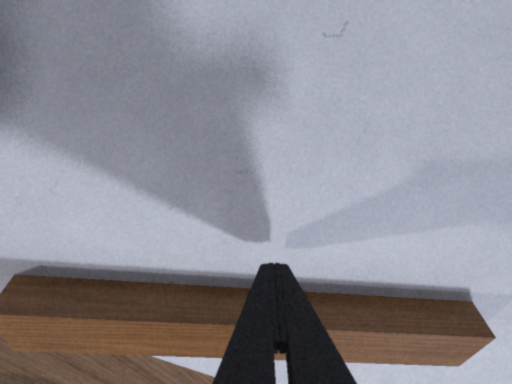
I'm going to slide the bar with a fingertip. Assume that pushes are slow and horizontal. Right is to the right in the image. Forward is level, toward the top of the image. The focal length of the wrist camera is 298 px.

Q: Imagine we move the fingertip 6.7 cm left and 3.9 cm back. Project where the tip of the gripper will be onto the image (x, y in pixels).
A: [125, 325]

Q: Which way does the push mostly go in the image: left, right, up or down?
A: left

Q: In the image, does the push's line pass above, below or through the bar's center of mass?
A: Above it

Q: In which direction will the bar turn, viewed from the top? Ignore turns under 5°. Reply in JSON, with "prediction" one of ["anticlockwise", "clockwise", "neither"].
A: {"prediction": "anticlockwise"}

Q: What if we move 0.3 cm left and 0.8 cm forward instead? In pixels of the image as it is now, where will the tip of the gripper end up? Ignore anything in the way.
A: [266, 256]

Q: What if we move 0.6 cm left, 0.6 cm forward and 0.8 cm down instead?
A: [256, 243]
